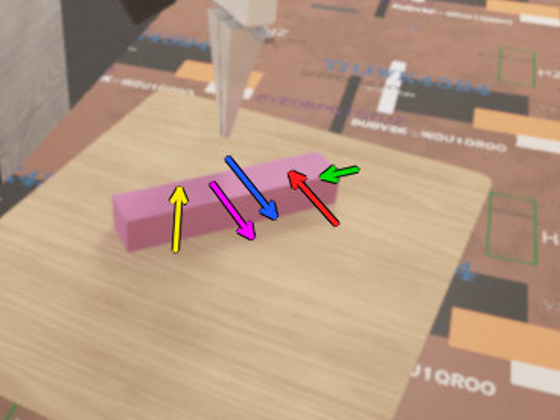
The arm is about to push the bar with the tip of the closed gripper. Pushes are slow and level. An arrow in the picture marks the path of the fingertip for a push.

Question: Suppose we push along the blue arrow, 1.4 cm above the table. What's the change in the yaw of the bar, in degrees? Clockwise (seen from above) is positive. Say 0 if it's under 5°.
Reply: 34
